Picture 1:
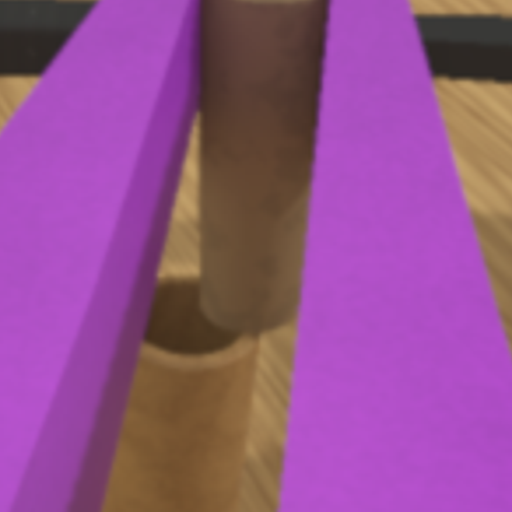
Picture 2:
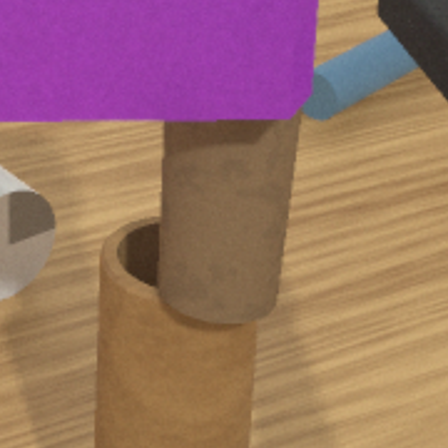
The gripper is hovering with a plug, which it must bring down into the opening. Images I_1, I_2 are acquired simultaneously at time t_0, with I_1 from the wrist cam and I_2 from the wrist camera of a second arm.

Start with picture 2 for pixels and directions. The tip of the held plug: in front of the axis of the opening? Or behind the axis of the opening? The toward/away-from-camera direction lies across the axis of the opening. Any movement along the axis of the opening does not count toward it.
in front

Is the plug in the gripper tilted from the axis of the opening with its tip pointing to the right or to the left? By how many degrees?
left, 1°

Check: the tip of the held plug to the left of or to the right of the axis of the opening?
right

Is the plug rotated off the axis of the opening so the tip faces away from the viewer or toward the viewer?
toward
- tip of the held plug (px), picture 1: [250, 301]
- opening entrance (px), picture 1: [188, 317]
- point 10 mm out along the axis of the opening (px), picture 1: [196, 238]
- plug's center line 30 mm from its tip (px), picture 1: [263, 47]
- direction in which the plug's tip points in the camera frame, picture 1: [-0.07, 0.90, 0.44]
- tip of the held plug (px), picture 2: [217, 291]
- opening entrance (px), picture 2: [180, 255]
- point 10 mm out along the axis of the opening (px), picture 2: [185, 162]
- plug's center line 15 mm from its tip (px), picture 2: [229, 139]
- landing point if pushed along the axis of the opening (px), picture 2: [216, 295]
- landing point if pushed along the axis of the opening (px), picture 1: [249, 305]

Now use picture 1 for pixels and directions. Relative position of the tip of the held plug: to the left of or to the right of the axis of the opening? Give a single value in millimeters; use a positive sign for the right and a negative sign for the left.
6.3

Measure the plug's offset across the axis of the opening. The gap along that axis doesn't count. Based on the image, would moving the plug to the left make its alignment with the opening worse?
No

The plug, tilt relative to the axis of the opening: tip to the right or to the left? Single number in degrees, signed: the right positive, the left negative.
3

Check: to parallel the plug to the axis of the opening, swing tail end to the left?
no
